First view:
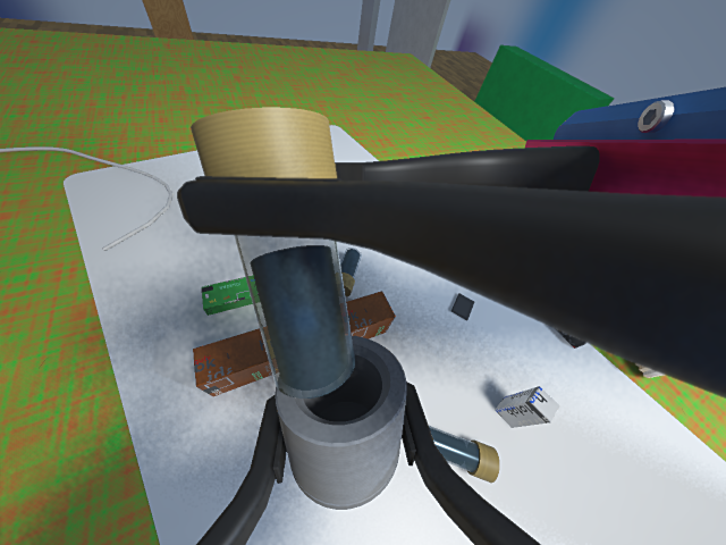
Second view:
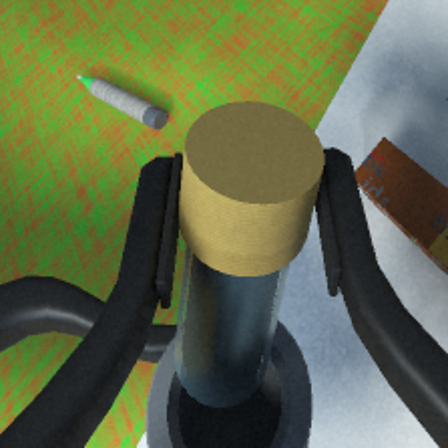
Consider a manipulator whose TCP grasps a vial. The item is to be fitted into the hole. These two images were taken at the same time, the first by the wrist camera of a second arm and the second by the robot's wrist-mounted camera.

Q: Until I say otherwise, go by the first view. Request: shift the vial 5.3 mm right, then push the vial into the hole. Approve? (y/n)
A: No. Swing the vial's rear end 5° right and 10° towards the camera, pivoting on its tip. Then make that move, and slide it straight in.
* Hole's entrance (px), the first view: x=342, y=377
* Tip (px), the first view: x=316, y=370
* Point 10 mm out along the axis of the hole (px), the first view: x=340, y=343
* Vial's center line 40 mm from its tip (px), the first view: x=274, y=171
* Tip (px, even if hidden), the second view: x=221, y=352
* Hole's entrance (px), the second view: x=230, y=395
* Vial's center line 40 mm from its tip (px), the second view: x=250, y=179
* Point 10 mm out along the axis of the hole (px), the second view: x=228, y=369
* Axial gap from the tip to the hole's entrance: 3.0 mm
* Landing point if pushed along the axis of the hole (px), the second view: x=222, y=359
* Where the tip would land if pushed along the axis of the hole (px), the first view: x=317, y=380
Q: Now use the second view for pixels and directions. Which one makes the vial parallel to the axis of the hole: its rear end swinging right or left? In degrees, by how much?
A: Left, 9°
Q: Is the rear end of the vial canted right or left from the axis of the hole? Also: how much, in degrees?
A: Right, 9°
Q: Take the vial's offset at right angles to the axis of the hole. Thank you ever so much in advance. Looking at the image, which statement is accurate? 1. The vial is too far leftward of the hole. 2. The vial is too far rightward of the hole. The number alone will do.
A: 1
